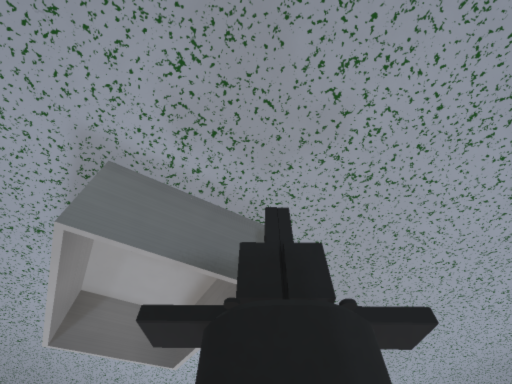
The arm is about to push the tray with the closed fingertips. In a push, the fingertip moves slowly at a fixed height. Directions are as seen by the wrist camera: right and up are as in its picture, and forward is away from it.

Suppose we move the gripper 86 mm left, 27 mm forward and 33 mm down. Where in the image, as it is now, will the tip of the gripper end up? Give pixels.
[134, 270]

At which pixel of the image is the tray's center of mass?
[152, 280]

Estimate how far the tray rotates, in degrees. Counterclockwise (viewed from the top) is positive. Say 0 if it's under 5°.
18

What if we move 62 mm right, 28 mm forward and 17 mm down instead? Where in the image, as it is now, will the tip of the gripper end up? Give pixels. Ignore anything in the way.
[371, 245]

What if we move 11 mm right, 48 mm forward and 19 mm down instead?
[286, 242]

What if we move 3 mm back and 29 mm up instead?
[276, 165]

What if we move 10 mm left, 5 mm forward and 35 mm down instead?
[257, 286]
